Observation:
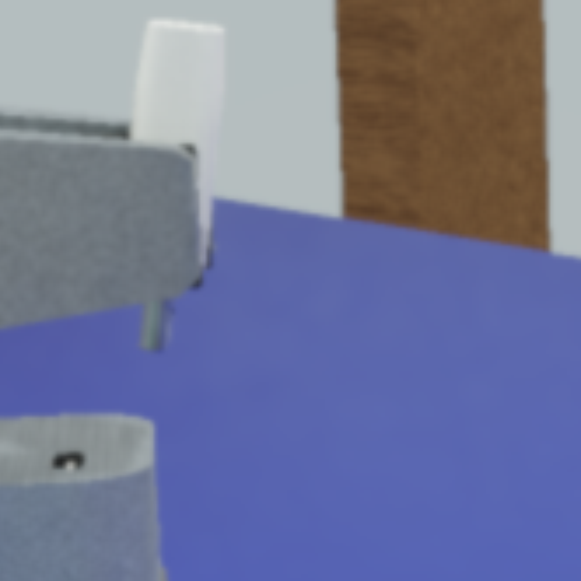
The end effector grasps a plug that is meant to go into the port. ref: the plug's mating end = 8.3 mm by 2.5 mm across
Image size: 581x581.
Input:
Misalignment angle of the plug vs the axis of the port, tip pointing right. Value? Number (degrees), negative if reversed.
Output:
-8
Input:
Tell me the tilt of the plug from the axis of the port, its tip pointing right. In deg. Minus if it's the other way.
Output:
-8
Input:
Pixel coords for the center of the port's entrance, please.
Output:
[69, 461]
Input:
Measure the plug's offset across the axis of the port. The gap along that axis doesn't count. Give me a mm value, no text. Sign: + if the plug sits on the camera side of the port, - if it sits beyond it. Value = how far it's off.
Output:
3.5
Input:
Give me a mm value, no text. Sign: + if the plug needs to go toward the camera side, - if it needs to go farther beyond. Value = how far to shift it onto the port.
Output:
-3.5
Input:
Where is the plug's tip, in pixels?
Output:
[154, 345]
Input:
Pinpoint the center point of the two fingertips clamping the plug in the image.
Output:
[204, 207]
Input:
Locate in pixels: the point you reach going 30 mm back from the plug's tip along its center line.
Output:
[186, 29]
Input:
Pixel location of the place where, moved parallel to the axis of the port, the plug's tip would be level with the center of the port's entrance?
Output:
[160, 463]
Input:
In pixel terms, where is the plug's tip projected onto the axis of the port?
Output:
[62, 344]
